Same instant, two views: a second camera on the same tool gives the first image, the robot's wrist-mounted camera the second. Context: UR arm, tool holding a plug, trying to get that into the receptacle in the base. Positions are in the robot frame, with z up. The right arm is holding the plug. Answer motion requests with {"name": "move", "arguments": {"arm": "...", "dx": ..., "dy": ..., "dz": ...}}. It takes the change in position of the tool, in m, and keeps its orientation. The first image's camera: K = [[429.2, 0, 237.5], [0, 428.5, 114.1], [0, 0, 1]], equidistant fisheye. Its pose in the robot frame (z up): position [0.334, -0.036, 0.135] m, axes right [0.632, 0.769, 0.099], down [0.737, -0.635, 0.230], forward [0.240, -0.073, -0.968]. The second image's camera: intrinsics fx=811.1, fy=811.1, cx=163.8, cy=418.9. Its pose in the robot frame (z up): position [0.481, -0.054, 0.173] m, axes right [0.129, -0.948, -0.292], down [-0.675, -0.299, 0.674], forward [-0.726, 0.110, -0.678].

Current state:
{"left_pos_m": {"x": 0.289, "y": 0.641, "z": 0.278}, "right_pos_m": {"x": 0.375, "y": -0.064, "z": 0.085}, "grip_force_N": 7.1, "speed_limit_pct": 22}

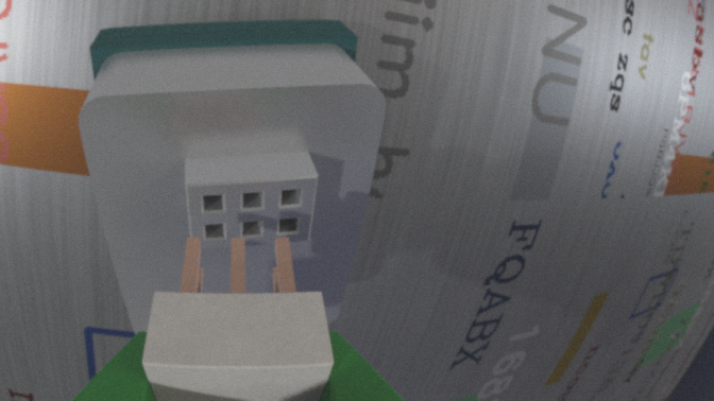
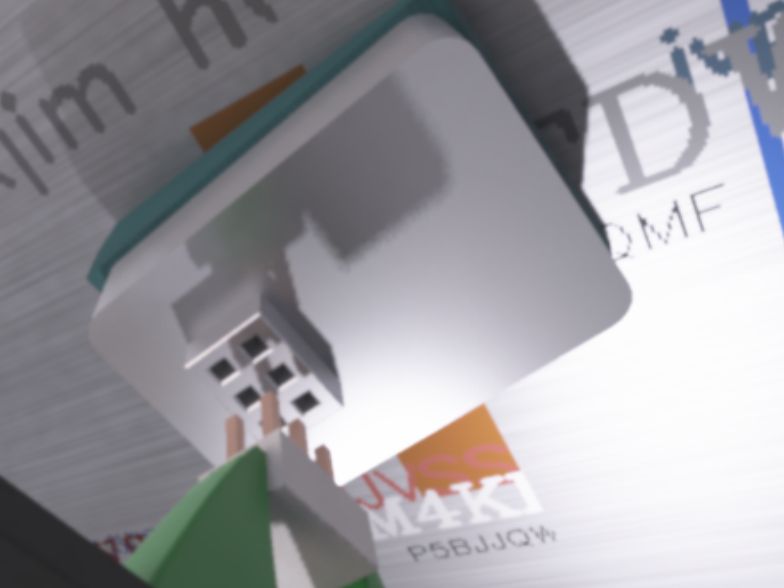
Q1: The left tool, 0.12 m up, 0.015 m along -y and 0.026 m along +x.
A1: {"name": "move", "arguments": {"arm": "left", "dx": 0.026, "dy": -0.015, "dz": 0.120}}
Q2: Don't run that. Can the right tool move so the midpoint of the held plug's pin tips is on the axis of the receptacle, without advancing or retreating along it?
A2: {"name": "move", "arguments": {"arm": "right", "dx": 0.003, "dy": 0.003, "dz": 0.000}}
